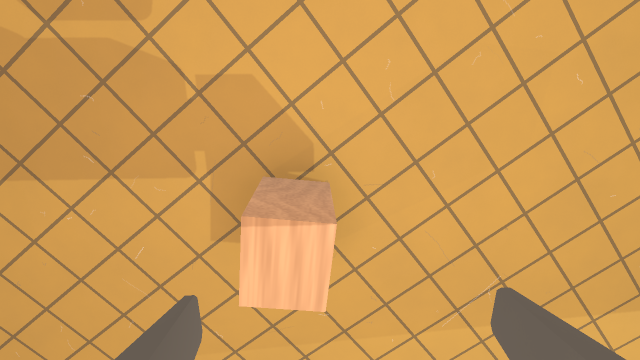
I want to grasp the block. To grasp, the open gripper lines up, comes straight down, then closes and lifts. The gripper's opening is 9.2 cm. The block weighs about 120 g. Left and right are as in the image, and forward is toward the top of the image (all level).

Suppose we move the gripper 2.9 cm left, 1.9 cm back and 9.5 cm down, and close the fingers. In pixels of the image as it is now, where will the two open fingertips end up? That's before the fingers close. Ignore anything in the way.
(210, 231) and (357, 228)

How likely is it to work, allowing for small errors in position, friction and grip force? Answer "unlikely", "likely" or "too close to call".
likely
